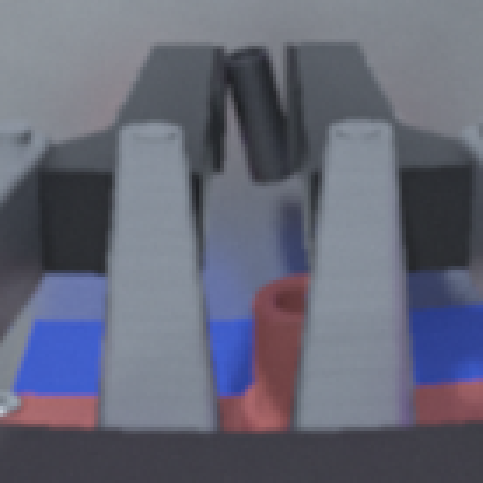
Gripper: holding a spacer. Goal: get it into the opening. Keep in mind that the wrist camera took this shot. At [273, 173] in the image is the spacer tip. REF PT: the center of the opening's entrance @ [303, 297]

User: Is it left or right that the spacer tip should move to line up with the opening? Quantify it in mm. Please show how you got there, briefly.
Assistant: Tip at [273, 173], opening at [303, 297]
Gap along the axis ≈ 29.4 mm
Pushed straight in, it lands at [277, 346]
Its miss has a component of 27.1 px left
Scale that way ≈ 6.52 px/mm
Offset = 27.1 / 6.52 = 4.2 mm
Answer: Right, 4.2 mm
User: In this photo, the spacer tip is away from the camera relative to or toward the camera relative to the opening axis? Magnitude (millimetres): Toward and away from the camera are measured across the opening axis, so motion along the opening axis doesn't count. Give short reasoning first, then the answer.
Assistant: Tip at [273, 173], opening at [303, 297]
Gap along the axis ≈ 29.4 mm
Pushed straight in, it lands at [277, 346]
Its miss has a component of 47.6 px toward the camera
Scale that way ≈ 3.28 px/mm
Offset = 47.6 / 3.28 = 14.5 mm
Answer: Toward, 14.5 mm
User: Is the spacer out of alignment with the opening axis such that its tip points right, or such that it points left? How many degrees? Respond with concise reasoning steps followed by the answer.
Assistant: Tip at [273, 173]
10 mm back along its center line: [258, 110]
If it were straight, that would be at [272, 109]
The difference has a component of 13.4 px left
At about 7.27 px/mm, that's 13.4 / 7.27 = 1.8 mm
Its tail end leans asin(1.8 / 10) = 10° that way, so its tip points right
Answer: Right, 10°
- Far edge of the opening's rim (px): [303, 284]
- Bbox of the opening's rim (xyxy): [275, 284, 332, 311]
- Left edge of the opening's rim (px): [275, 298]
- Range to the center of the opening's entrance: 19.8 cm
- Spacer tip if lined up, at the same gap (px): [301, 133]
